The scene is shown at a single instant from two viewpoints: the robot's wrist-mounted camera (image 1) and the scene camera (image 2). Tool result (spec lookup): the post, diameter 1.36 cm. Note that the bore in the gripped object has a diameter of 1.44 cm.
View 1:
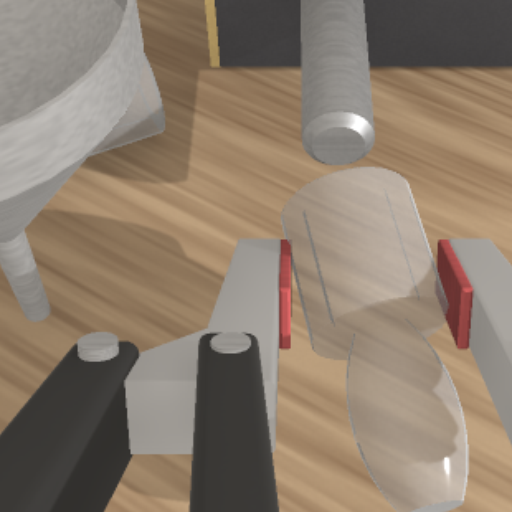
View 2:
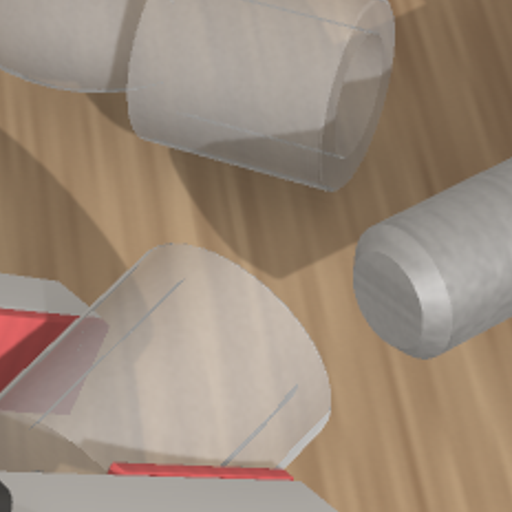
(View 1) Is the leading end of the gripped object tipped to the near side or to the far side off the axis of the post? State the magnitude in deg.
near side, 11°
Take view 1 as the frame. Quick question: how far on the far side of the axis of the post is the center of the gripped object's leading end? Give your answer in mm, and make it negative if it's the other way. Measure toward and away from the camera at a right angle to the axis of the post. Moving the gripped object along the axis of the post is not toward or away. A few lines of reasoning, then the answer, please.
View 1: leading end at [345, 205], post at [338, 146]
View 2: leading end at [233, 341], post at [387, 300]
Let g be the gap along the axis, d the offset away from view 1's camera, and s the offset to the right in view 1
s ≈ 0.6 mm
In view 1 it looks 9.8 mm out along the axis: 0.69 g + 0.72 d = 9.8
In view 2 it looks -2.9 mm across the axis (down is positive): 0.72 d + 0.69 s = -2.9
Solving: g = 19.0 mm, d = -4.6 mm
Answer: -4.6
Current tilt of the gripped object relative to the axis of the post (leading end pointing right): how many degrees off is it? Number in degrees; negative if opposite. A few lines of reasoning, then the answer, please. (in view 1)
Leading end at [345, 205]
50 mm back along its center line: [430, 500]
If it were straight, that would be at [359, 488]
The difference has a component of 73.2 px right
At about 7.4 px/mm, that's 73.2 / 7.4 = 9.9 mm
Its tail end leans asin(9.9 / 50) = 11° that way, so its leading end points left
Answer: -11
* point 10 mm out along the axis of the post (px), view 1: [340, 185]
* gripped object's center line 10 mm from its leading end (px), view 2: [163, 412]
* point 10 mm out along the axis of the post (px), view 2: [305, 341]
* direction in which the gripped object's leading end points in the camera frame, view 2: [0.63, -0.65, 0.43]
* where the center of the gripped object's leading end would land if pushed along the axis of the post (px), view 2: [392, 261]
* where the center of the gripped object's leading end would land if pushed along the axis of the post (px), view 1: [341, 127]
